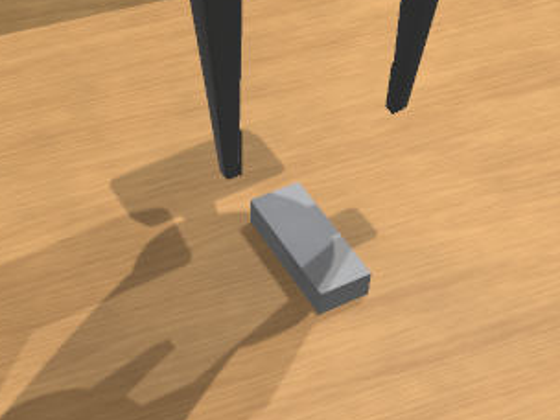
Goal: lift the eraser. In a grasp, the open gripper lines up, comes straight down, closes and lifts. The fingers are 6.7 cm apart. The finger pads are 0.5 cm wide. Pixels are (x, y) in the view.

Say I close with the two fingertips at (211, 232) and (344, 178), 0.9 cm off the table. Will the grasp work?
Yes.
